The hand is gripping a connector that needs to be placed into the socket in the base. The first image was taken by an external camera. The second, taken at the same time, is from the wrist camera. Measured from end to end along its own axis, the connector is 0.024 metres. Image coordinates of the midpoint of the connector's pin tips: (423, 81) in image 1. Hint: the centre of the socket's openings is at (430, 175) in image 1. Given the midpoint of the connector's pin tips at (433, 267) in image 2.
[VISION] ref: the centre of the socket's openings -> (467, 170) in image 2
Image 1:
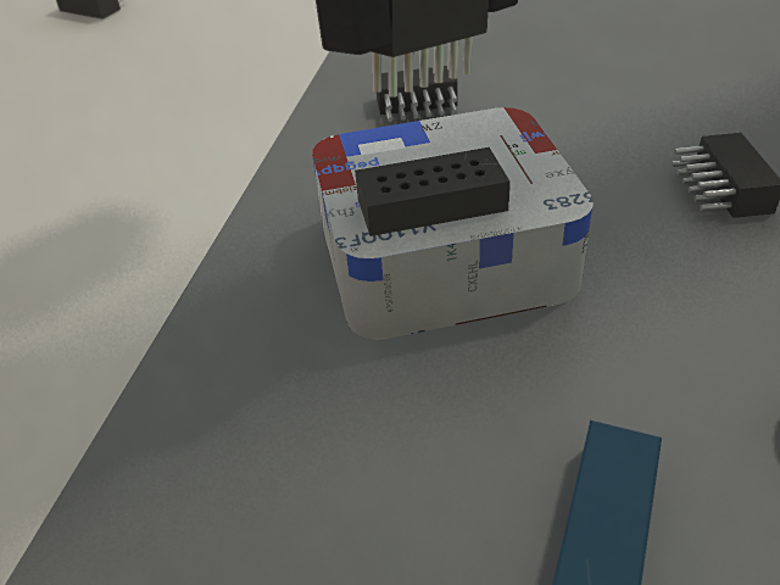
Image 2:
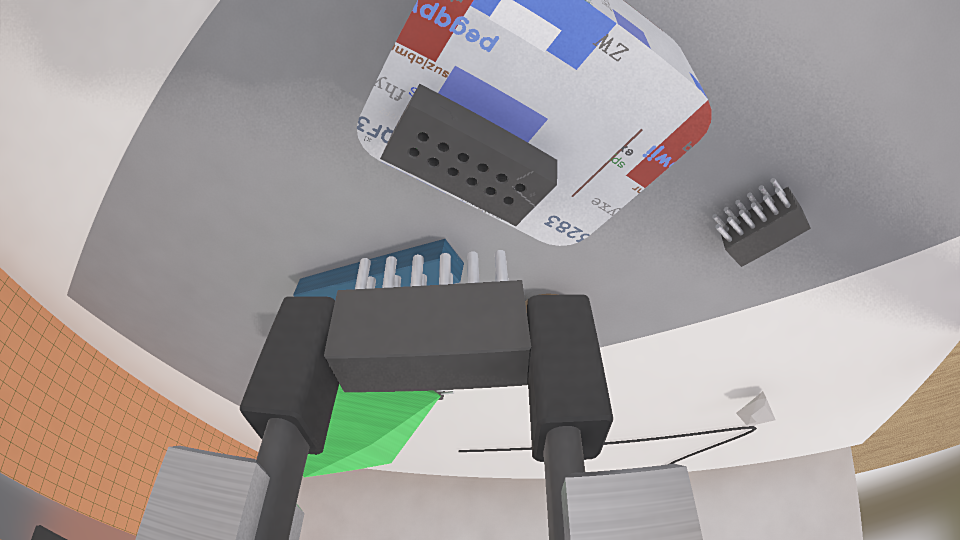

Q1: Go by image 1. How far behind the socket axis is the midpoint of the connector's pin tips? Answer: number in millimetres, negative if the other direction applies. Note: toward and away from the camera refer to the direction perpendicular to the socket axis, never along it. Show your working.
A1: Image 1: leading end at (423, 81), socket at (430, 175)
Image 2: leading end at (433, 267), socket at (467, 170)
Let g be the gap along the axis, d the offset away from image 1's camera, and s the offset to the right in image 1
s ≈ -1.1 mm
In image 1 it looks 22.0 mm out along the axis: 0.83 g + 0.56 d = 22.0
In image 2 it looks 19.2 mm out along the axis: 0.64 g - 0.65 d + 0.41 s = 19.2
Solving: g = 28.2 mm, d = -2.5 mm
=> -2.5
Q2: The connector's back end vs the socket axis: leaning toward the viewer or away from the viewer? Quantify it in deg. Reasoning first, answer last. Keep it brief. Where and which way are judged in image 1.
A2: If it were straight, the connector would be seen about 63° from end-on
It's seen about 74° from end-on
Its back end leans 74 - 63 = 11° away from the viewer, so its leading end points toward the viewer
=> 11° away
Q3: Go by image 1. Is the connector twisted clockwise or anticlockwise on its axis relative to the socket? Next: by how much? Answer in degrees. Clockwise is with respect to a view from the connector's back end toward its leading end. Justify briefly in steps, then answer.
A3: Across its leading end, its midline runs from (412, 78) to (434, 84)
Matched to the socket, that would run from (419, 77) to (427, 86)
So it's rolled about 32° anticlockwise
=> 32° anticlockwise
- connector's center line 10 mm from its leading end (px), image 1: (424, 38)
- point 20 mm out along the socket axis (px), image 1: (428, 107)
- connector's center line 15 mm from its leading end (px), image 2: (430, 330)
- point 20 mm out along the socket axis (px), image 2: (452, 233)
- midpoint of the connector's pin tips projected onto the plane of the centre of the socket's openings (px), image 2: (457, 173)
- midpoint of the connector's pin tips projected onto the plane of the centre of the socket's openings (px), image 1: (426, 181)
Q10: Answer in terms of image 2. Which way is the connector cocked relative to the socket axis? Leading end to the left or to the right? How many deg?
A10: 8° left
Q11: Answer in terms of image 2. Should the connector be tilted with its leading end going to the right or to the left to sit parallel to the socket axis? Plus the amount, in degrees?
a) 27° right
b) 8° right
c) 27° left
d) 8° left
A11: b
